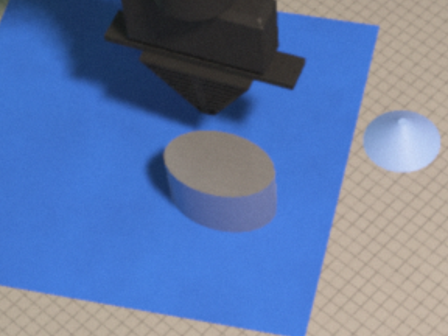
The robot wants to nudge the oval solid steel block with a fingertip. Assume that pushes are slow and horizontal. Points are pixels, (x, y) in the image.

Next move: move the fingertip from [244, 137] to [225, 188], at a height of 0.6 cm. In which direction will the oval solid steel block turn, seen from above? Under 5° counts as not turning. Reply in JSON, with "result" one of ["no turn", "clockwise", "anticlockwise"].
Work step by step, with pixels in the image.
In the image, it goes mostly down.
The center of mass is at [221, 181]. Projected to the push's height, it's at [222, 194].
The push's line passes through the center of mass.
Pushing down, through the center of mass, slides it with almost no turn.
Answer: {"result": "no turn"}
